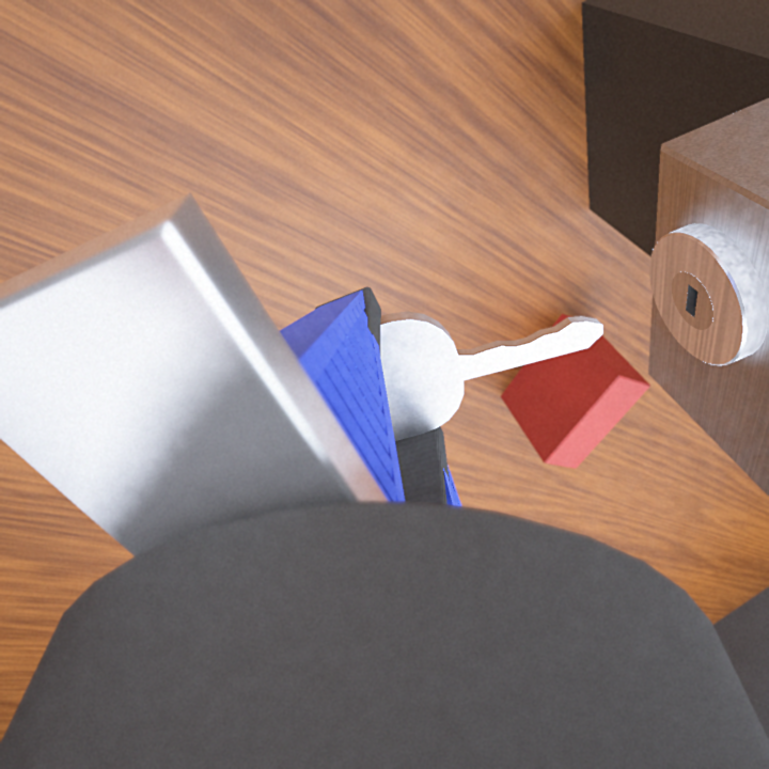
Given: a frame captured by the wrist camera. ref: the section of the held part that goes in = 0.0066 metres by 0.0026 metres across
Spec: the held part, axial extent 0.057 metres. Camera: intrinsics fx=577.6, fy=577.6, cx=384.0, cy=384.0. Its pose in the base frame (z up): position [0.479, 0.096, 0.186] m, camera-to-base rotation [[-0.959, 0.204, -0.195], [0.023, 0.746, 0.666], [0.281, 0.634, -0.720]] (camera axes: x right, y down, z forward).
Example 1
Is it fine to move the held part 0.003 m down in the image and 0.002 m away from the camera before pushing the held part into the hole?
Not yet. Swing the held part's back end 9 deg down in the image, pivoting on its tip. Twist it 11 deg clockwise, as seen from its back end. Then make that move, and slide it straight in.

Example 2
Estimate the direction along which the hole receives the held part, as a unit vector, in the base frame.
[-0.96, -0.27, 0.00]

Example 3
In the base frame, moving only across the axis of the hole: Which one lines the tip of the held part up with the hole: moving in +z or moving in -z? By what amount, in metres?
+z, 0.001 m

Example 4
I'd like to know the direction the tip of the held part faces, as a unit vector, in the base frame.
[-0.97, -0.19, 0.13]

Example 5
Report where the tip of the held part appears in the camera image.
(599,326)

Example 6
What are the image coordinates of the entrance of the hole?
(691,301)

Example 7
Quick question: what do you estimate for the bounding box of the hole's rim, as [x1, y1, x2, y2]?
[685, 284, 698, 317]

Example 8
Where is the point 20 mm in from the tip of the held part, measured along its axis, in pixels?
(501,352)

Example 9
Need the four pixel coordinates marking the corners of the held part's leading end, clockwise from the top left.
(596,319), (602,324), (602,333), (596,327)

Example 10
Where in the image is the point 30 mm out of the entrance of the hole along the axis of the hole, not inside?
(555,359)

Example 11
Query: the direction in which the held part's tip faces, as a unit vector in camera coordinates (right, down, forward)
[0.97, -0.25, -0.03]

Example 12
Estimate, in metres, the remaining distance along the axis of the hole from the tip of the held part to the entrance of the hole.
0.020 m

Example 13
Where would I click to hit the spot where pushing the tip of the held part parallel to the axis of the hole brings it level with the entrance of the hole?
(690,286)
